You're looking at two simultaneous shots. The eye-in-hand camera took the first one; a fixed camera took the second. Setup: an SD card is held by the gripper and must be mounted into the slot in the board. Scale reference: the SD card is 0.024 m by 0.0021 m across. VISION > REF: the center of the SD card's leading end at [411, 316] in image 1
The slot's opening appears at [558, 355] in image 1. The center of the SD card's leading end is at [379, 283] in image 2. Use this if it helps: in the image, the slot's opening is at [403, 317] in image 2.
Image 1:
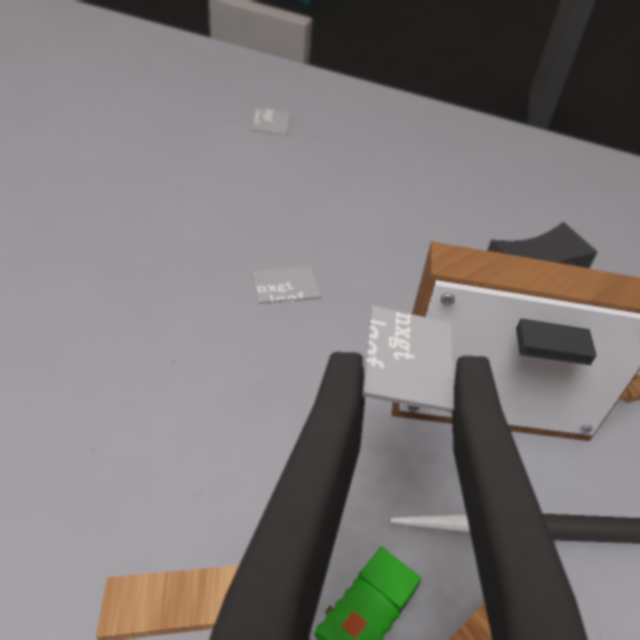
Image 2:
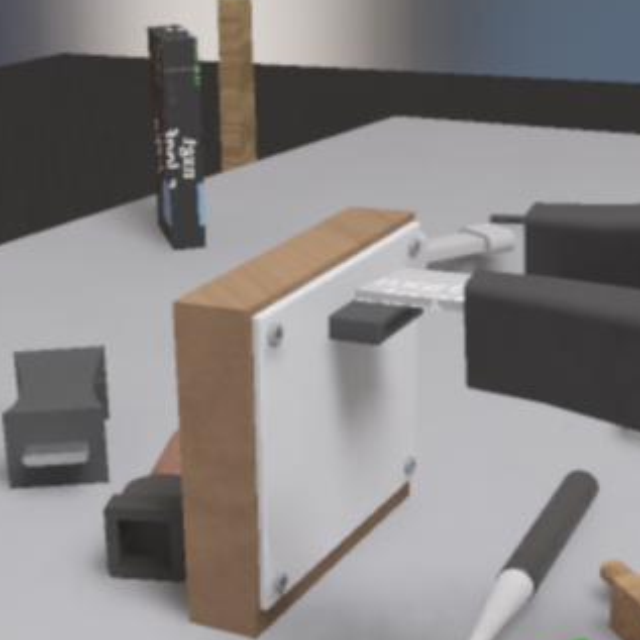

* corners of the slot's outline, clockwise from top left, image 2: [382, 326], [422, 298], [422, 309], [382, 337]
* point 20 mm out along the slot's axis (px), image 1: [567, 398]
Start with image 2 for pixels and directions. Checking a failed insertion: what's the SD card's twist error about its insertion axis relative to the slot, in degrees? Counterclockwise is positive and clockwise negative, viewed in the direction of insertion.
-5°
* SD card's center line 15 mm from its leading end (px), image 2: [449, 290]
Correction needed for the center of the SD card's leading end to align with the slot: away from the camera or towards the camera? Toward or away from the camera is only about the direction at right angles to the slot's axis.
away
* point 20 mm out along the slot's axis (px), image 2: [480, 326]
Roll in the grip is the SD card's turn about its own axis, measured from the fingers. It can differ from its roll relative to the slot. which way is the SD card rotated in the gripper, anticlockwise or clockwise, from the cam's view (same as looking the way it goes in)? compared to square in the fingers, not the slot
clockwise
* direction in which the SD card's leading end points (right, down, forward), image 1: [0.00, -0.70, 0.72]
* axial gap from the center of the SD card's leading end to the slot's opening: 20.2 mm
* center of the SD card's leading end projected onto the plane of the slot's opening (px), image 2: [291, 274]
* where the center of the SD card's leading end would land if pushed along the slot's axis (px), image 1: [412, 272]
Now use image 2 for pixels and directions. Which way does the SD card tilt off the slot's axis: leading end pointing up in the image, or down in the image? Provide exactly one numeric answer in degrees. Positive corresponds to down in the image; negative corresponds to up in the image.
0
